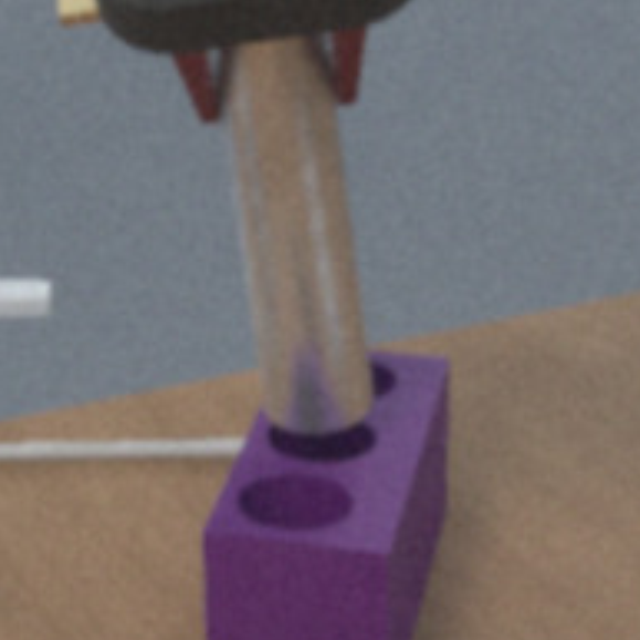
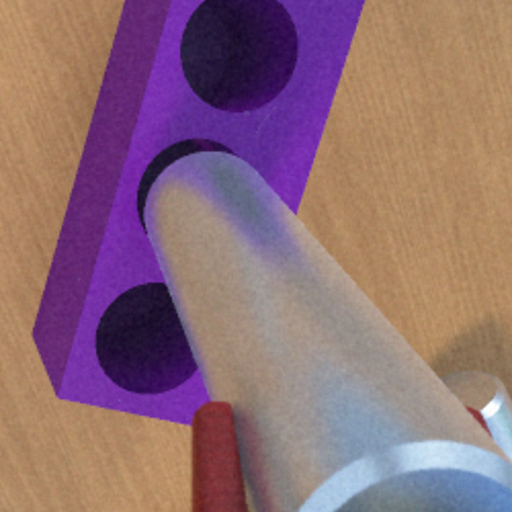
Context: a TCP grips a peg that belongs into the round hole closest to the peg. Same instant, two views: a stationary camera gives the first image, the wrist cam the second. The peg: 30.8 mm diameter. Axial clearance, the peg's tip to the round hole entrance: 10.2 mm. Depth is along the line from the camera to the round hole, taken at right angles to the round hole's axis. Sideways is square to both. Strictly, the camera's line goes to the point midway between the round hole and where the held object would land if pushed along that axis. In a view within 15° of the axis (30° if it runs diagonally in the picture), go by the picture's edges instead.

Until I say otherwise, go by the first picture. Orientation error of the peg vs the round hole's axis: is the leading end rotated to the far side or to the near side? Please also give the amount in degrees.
far side, 9 degrees
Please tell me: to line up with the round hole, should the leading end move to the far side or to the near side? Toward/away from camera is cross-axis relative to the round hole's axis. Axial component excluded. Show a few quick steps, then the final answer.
The first picture: leading end at [319, 406], round hole at [321, 437]
The second picture: leading end at [205, 209], round hole at [195, 198]
Let g be the gap along the axis, d the offset away from the first picture's camera, and s the offset to the right in the first picture
s ≈ -0.5 mm
In the first picture it looks 8.6 mm out along the axis: 0.89 g + 0.46 d = 8.6
In the second picture it looks 1.2 mm across the axis (down is positive): -0.92 d - 0.39 s = 1.2
Solving: g = 10.2 mm, d = -1.1 mm
Answer: far side
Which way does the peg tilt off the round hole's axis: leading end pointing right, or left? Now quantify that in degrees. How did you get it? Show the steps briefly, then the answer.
Leading end at [319, 406]
50 mm back along its center line: [298, 258]
If it were straight, that would be at [318, 245]
The difference has a component of 19.6 px left
At about 3.7 px/mm, that's 19.6 / 3.7 = 5.3 mm
Its tail end leans asin(5.3 / 50) = 6° that way, so its leading end points right
Answer: right, 6 degrees
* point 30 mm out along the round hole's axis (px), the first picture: [320, 342]
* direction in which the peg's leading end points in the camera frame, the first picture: [0.21, 0.86, 0.46]
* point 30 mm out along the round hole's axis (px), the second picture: [235, 220]
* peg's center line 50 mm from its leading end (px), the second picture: [254, 291]
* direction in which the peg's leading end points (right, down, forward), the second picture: [-0.03, -0.34, 0.94]
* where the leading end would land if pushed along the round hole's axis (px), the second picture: [192, 202]
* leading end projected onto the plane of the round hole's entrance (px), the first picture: [319, 438]
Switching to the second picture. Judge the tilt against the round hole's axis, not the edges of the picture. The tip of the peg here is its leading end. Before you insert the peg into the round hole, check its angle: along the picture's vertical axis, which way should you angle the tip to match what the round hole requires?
Down
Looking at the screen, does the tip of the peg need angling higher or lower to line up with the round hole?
Lower
